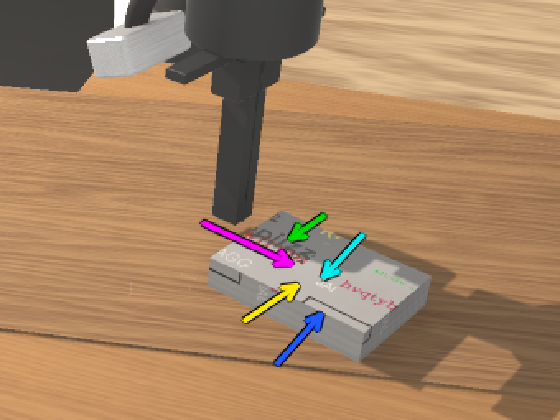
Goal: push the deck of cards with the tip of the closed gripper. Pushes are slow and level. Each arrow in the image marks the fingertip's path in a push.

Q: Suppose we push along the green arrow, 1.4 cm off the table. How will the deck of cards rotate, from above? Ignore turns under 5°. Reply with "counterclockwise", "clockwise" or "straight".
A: counterclockwise
